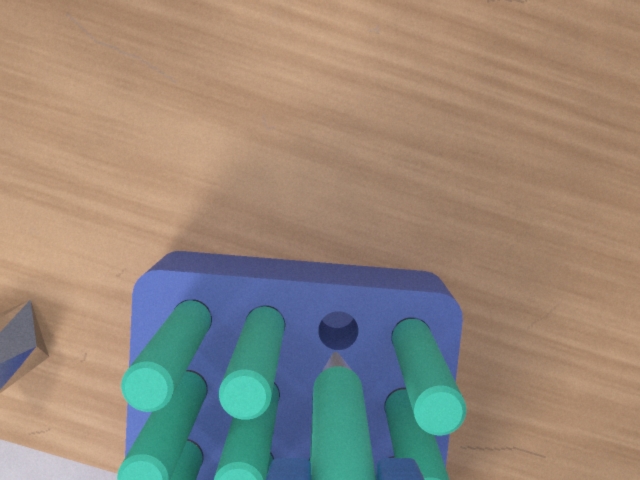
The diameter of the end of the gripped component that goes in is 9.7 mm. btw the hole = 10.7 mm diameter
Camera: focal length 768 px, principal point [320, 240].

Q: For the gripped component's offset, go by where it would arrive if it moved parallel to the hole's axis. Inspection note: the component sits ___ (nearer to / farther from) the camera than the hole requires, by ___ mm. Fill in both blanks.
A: Farther from, 0.8 mm

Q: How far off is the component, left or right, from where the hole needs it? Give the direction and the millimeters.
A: 1.0 mm left

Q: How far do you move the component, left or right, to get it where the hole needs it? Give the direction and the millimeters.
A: 1.0 mm right
